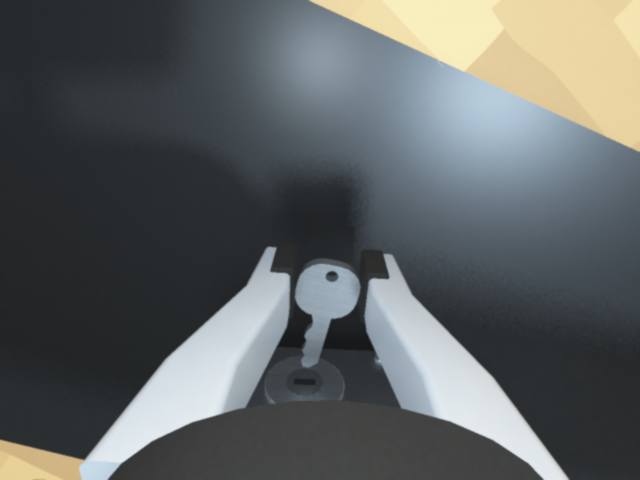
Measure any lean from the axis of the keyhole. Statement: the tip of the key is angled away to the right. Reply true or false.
false
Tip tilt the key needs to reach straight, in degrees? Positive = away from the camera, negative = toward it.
-2.6°
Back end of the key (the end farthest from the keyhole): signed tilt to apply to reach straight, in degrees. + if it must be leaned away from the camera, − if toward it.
2.6°
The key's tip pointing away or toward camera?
away
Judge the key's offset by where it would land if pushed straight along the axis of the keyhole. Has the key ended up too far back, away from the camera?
Yes
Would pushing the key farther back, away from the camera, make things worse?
Yes
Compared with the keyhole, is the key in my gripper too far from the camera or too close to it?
It's too far from the camera.
